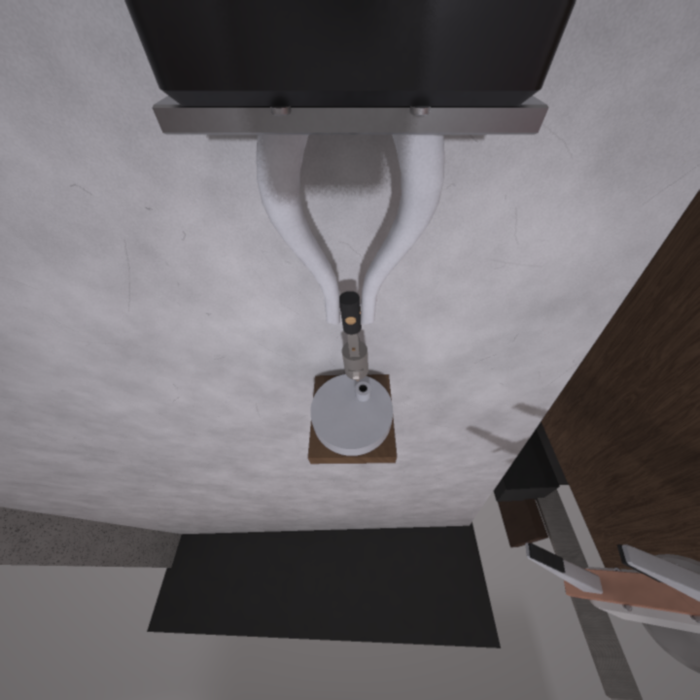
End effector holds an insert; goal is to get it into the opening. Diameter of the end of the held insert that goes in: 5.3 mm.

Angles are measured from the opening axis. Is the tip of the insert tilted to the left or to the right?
The tip is tilted to the right.
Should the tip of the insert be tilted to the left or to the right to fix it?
The tip should be tilted to the left.
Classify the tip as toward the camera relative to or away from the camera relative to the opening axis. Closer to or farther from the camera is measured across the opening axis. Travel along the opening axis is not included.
away
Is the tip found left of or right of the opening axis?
left
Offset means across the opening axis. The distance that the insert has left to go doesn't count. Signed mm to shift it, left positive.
-4 mm
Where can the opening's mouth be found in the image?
(363, 388)
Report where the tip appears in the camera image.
(357, 378)
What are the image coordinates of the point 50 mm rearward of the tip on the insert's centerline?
(352, 326)
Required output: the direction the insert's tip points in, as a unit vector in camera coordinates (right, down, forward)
[0.08, 0.60, 0.79]
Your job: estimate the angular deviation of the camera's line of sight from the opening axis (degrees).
31 deg
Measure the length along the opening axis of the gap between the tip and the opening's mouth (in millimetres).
9 mm
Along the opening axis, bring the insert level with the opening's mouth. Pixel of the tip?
(357, 385)
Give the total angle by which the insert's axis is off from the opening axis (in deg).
2 deg
